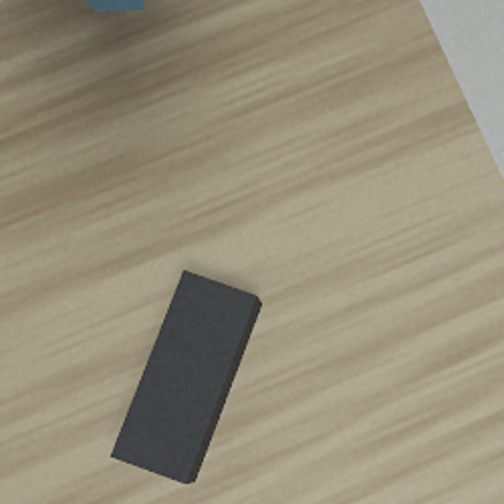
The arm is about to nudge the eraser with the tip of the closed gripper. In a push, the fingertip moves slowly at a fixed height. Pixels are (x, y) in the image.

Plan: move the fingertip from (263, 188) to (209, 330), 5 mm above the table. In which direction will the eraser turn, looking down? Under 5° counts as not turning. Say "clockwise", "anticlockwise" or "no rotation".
no rotation
